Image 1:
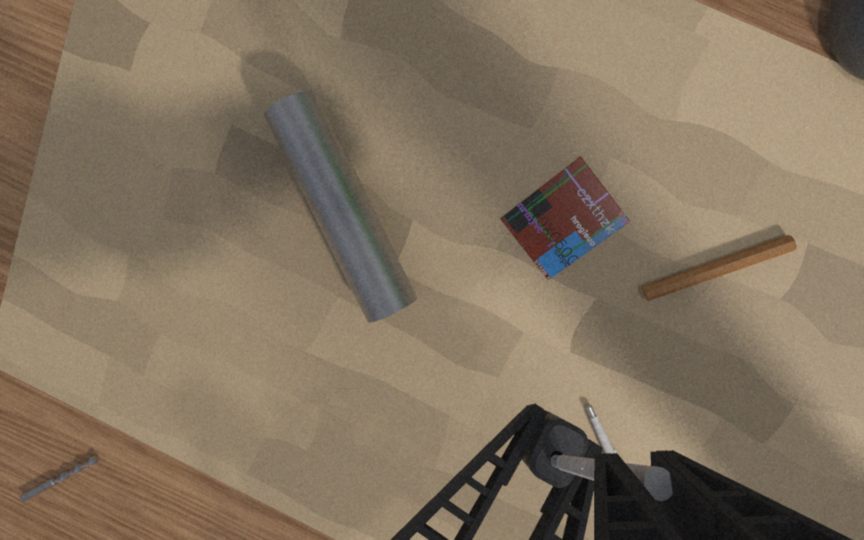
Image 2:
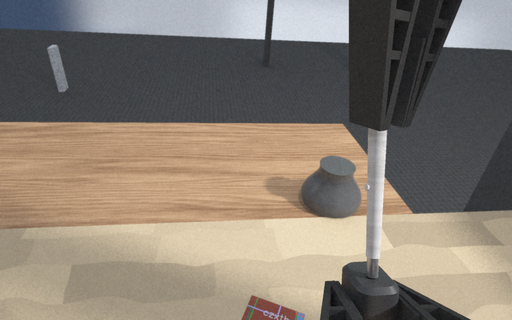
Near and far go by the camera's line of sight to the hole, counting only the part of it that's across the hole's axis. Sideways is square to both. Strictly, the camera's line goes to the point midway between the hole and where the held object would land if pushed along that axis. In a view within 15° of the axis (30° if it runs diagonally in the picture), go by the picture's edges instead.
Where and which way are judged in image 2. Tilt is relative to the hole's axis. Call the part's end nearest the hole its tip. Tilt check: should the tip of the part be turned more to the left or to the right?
left
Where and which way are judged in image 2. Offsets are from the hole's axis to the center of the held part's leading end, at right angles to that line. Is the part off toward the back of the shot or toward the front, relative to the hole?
Toward the front
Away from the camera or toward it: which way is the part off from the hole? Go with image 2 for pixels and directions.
toward
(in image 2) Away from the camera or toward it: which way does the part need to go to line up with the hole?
away
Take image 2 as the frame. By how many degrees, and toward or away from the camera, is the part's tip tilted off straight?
9 degrees, toward the camera.
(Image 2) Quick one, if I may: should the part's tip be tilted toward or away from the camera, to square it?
Away
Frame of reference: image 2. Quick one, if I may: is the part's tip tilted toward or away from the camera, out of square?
Toward
